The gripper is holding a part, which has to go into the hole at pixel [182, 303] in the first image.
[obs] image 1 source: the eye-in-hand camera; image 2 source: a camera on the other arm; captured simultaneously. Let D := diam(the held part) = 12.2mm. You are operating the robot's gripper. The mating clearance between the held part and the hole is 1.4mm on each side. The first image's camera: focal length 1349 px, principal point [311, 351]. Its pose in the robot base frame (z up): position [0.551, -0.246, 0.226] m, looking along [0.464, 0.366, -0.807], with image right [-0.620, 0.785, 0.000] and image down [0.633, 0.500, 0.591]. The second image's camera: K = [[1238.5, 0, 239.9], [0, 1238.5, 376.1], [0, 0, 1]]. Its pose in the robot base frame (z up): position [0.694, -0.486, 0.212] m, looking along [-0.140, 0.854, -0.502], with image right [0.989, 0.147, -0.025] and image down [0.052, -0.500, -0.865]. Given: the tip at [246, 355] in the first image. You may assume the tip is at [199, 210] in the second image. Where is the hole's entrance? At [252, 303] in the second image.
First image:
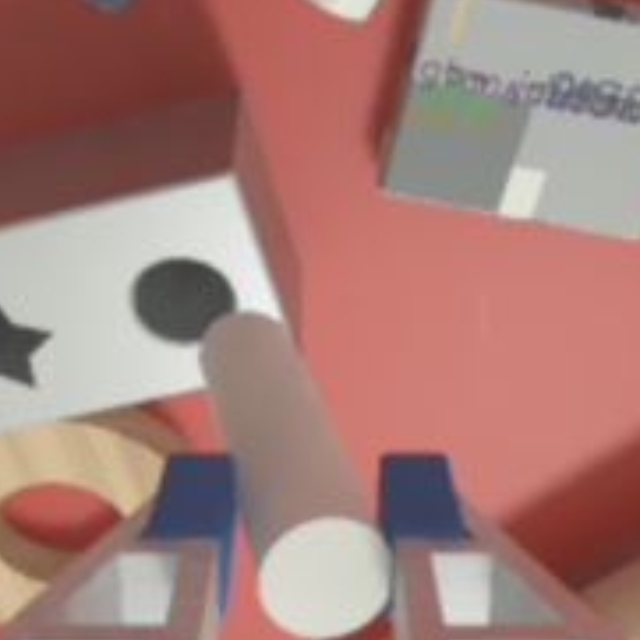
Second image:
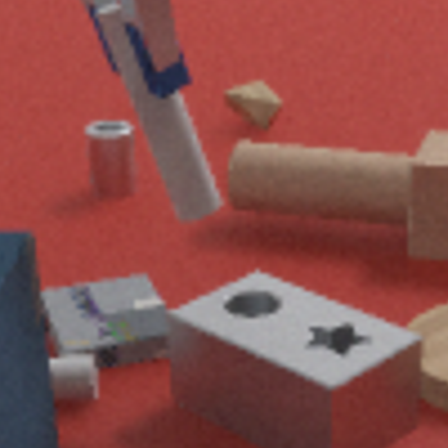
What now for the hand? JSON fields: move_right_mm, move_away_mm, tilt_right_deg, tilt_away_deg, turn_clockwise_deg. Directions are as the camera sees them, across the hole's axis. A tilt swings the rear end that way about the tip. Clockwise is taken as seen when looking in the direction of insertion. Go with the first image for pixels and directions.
{"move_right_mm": -9.3, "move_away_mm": 10.3, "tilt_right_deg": -8, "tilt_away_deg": 16, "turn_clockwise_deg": 0}
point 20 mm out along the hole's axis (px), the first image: [171, 386]
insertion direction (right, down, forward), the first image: [0.00, -0.59, 0.81]
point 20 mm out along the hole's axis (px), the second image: [250, 234]
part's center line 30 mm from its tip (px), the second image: [158, 104]
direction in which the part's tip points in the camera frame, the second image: [0.33, 0.83, 0.45]
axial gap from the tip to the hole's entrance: 25 mm
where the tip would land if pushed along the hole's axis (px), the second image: [203, 296]
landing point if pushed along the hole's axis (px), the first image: [253, 250]
